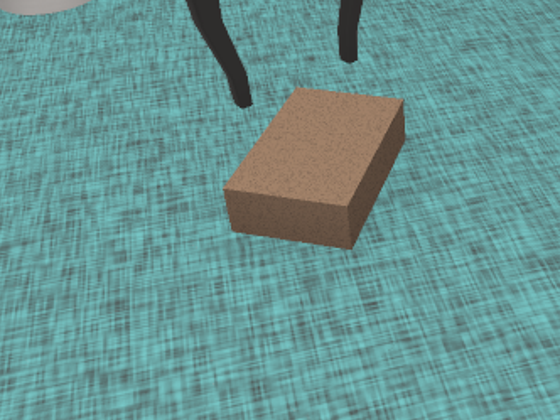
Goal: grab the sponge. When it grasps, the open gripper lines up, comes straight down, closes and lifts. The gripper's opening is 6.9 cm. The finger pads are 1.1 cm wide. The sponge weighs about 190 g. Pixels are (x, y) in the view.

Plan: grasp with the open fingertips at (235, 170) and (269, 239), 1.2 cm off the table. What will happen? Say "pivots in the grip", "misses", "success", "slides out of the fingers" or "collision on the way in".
slides out of the fingers
